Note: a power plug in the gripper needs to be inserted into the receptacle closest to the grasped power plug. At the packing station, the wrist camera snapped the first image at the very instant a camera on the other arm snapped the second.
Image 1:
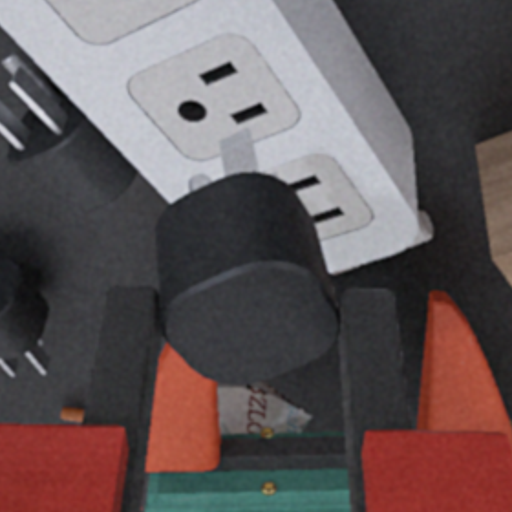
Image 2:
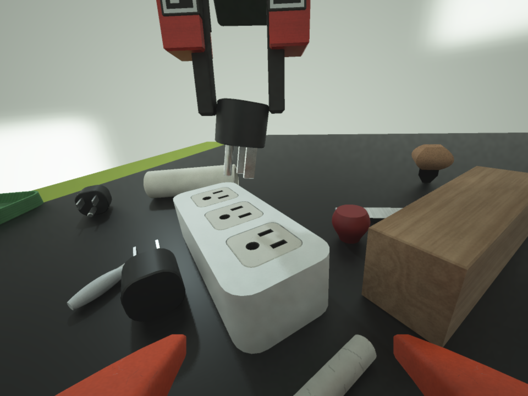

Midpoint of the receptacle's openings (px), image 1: (214, 102)
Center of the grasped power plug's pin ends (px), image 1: (226, 168)
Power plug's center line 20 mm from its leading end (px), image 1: (238, 238)
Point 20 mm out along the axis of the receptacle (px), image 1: (203, 167)
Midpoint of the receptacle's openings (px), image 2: (233, 214)
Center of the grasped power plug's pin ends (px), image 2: (236, 175)
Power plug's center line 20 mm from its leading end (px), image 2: (239, 142)
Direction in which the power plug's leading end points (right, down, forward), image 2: [-0.12, 0.95, 0.29]
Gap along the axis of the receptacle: 2.4 cm
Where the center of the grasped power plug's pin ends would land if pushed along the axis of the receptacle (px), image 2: (241, 210)
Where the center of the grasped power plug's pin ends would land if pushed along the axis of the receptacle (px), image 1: (236, 90)
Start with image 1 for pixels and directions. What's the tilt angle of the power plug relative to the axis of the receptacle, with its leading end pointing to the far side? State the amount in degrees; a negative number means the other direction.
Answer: +8
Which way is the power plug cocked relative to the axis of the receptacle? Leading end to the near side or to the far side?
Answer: Far side
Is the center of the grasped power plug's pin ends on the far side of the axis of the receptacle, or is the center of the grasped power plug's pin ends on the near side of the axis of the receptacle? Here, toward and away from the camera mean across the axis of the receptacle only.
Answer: Near side
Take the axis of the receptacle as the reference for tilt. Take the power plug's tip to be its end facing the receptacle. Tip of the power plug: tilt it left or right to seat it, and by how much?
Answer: Right by 11°
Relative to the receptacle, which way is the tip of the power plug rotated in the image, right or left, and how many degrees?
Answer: Left, 11 degrees
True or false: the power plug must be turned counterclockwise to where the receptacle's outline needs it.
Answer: True
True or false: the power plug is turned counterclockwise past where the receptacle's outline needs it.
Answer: False
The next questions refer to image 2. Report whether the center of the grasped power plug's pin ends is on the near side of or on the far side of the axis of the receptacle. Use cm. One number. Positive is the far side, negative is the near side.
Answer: +0.3
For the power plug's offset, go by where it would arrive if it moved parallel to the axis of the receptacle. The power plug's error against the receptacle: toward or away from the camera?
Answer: Away
